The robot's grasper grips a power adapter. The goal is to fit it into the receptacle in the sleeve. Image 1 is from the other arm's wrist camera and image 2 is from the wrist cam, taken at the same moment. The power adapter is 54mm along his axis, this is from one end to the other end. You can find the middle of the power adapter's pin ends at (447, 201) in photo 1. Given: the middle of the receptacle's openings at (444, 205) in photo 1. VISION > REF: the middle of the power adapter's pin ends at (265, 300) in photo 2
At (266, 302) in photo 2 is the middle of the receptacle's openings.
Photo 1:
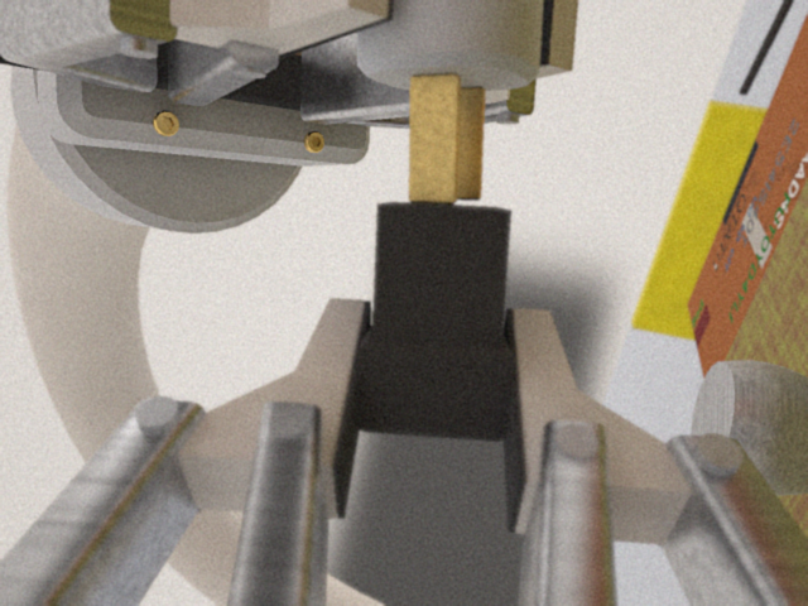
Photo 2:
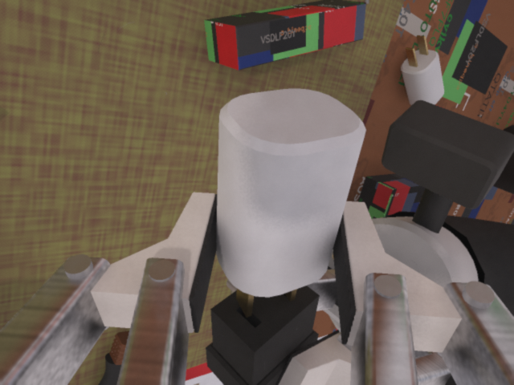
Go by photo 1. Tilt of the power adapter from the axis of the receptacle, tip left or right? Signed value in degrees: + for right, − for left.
2

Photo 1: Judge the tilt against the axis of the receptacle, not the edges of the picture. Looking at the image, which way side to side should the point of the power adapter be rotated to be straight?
Left

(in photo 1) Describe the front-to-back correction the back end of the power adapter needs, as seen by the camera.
Leaning away from the camera

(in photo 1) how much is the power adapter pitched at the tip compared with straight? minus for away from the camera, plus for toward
-2°

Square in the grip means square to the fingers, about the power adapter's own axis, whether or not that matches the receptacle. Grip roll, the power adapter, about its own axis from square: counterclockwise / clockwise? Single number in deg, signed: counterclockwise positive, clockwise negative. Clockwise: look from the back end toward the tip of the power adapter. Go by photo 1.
31

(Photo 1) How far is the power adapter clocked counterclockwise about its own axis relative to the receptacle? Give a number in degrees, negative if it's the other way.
-18

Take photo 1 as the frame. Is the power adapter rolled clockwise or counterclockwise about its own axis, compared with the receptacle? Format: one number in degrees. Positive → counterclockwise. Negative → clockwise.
-18
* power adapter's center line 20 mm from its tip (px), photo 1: (451, 51)
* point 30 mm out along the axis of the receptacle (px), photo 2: (272, 216)
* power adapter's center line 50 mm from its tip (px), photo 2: (290, 134)
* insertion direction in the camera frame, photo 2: [-0.03, 0.79, 0.61]
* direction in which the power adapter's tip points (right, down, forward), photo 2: [-0.08, 0.79, 0.61]
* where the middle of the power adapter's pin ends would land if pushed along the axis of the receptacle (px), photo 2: (265, 301)
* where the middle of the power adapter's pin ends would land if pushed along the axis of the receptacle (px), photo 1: (446, 205)
